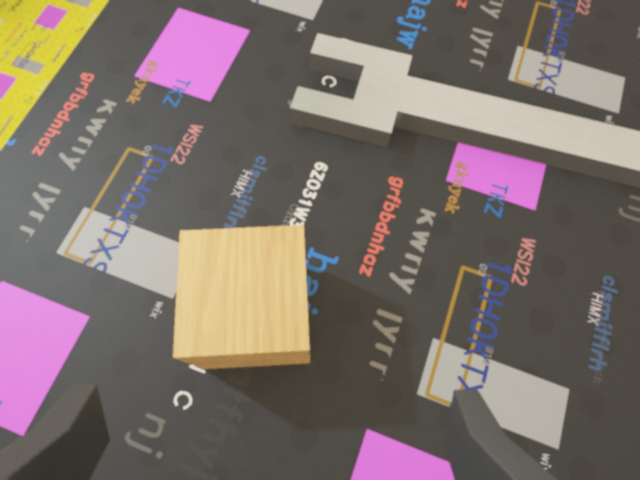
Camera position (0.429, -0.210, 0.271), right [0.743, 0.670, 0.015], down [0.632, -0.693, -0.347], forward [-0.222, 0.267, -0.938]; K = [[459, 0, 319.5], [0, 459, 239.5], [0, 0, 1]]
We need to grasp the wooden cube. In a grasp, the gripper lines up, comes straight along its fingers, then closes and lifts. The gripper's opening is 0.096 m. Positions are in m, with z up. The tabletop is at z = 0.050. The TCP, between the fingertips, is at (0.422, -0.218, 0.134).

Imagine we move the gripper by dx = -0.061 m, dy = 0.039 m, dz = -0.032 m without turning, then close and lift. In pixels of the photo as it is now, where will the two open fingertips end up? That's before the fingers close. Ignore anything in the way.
(118, 225) and (360, 229)

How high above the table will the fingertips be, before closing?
0.052 m

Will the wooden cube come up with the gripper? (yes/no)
yes

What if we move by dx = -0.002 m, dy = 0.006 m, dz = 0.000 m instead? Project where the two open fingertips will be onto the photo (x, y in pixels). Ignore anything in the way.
(116, 392) and (455, 397)

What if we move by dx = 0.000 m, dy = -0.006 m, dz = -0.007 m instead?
(97, 430) and (429, 435)

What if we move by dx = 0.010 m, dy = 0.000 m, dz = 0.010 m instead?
(112, 441) and (490, 447)

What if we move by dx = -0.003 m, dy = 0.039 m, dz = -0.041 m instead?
(226, 326) and (474, 330)

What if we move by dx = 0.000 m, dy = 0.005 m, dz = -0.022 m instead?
(143, 401) and (437, 405)

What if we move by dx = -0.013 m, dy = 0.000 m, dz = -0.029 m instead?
(116, 386) and (396, 391)

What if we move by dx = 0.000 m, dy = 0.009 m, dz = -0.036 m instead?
(166, 393) and (435, 397)
